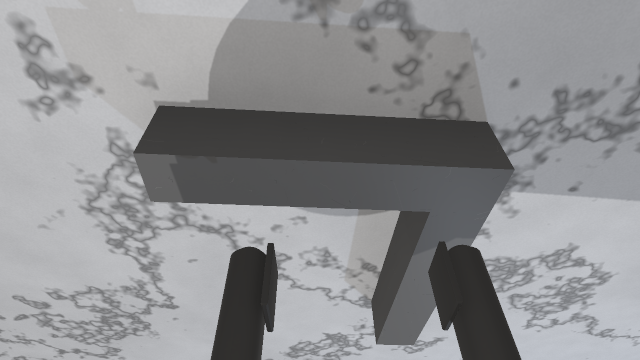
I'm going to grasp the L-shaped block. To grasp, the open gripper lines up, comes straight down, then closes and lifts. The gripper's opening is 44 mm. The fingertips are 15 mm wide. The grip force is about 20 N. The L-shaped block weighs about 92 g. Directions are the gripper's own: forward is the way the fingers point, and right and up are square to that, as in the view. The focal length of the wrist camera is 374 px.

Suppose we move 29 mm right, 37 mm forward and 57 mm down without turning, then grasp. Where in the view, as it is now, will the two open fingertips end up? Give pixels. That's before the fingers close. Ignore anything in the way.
(355, 260) and (451, 259)

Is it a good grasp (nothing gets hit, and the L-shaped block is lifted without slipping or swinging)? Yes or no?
Yes

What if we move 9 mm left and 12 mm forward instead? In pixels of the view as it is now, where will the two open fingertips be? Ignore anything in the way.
(249, 224) and (393, 223)

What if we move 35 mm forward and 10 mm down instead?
(285, 195) and (405, 193)

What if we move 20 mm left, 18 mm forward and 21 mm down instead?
(229, 249) and (353, 248)
